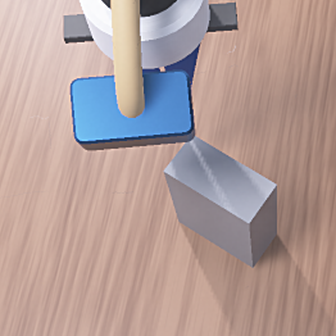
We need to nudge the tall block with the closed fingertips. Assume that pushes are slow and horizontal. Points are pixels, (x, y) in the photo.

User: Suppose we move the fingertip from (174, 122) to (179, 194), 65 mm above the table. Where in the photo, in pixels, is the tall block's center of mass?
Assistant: (224, 204)

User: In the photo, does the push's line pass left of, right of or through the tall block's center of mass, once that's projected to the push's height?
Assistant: Left of it

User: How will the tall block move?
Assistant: It slides, and turns counterclockwise by about 20° (seen from above).
